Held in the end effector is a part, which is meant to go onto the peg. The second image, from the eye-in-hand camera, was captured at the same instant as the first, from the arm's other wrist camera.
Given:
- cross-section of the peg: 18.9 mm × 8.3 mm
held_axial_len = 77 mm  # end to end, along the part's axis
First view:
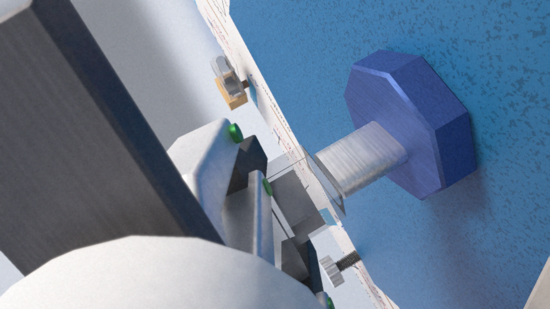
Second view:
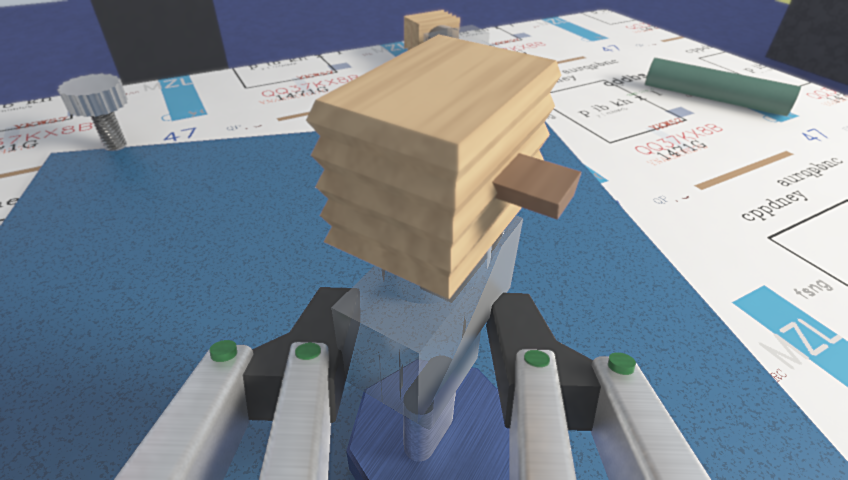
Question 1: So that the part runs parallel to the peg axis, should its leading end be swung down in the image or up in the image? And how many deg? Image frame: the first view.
0 deg
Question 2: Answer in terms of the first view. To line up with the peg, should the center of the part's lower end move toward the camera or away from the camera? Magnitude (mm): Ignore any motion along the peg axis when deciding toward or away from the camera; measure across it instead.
0.0 mm
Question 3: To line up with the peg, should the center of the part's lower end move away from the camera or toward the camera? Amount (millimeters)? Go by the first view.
0.0 mm
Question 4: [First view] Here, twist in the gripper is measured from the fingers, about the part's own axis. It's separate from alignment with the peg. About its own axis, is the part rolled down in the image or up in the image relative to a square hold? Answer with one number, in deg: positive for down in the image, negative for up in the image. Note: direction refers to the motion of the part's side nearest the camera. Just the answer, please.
30
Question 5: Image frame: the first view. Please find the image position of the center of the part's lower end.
(323, 179)
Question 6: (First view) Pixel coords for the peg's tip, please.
(328, 176)
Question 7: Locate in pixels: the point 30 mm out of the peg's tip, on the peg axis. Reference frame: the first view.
(247, 223)
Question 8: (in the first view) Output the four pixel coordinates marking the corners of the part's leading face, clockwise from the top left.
(300, 142), (342, 195), (346, 218), (307, 166)
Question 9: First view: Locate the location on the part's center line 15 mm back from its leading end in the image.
(282, 203)
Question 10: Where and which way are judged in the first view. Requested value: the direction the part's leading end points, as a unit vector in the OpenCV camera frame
[0.86, -0.49, 0.11]
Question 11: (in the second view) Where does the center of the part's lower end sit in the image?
(431, 378)
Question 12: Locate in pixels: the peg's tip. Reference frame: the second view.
(431, 383)
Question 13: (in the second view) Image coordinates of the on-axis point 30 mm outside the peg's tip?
(435, 301)
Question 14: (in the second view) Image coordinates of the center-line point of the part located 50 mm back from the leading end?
(439, 219)
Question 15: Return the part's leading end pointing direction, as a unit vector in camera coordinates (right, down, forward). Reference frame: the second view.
[-0.02, 0.77, 0.64]
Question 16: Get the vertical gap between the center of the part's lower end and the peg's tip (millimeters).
2.2 mm
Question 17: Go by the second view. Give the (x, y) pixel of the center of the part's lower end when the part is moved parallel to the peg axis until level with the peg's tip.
(431, 383)
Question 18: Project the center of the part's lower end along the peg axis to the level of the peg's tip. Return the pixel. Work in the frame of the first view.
(329, 176)
